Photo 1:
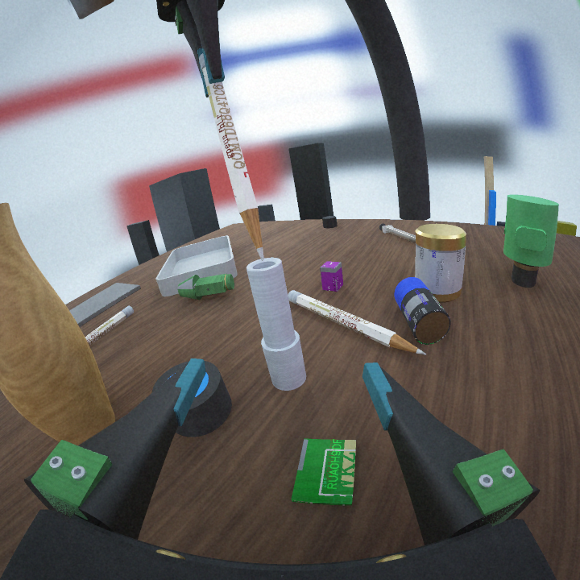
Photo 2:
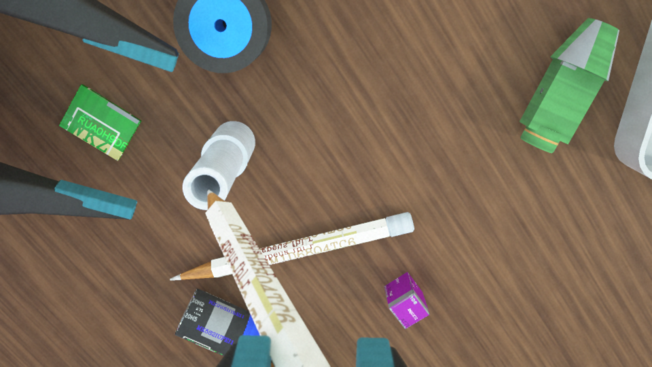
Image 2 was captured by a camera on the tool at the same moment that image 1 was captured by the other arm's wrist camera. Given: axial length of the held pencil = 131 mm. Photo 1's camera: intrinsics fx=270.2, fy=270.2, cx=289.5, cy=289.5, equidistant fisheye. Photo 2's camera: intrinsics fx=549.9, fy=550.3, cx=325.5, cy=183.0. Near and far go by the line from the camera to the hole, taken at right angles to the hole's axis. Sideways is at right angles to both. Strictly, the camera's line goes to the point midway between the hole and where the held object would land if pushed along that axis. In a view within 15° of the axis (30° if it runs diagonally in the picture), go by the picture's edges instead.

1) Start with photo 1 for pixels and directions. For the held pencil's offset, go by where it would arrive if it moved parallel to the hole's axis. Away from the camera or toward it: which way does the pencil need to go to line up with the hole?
toward
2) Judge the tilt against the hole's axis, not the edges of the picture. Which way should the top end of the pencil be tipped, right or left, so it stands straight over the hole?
It should be tipped right.
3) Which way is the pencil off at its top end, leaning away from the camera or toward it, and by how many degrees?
Away from the camera, 20°
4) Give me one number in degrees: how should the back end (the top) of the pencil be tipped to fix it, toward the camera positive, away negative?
+20°
